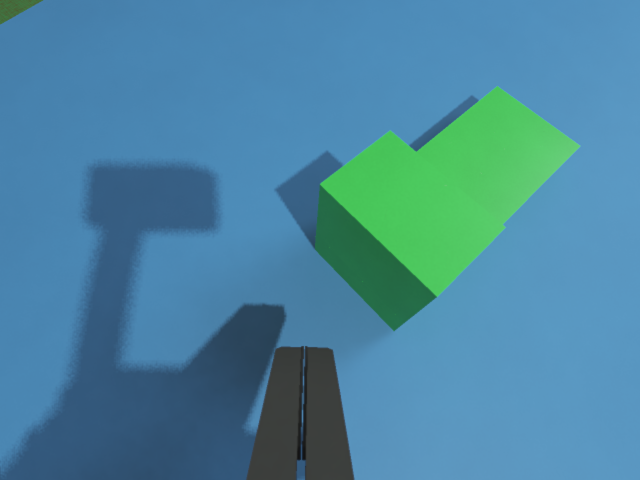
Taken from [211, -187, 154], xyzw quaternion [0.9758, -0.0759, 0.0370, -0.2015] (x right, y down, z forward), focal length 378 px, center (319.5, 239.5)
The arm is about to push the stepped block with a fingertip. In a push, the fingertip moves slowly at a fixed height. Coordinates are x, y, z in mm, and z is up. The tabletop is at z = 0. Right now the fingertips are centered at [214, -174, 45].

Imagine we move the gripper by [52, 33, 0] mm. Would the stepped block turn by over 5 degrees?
Yes.

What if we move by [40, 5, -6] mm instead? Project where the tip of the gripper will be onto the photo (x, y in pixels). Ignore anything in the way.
[430, 317]

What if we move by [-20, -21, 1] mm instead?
[238, 452]

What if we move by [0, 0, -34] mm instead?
[302, 363]

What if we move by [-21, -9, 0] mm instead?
[230, 400]

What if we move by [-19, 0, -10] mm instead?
[239, 366]

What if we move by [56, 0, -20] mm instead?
[464, 332]

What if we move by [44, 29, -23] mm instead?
[407, 261]
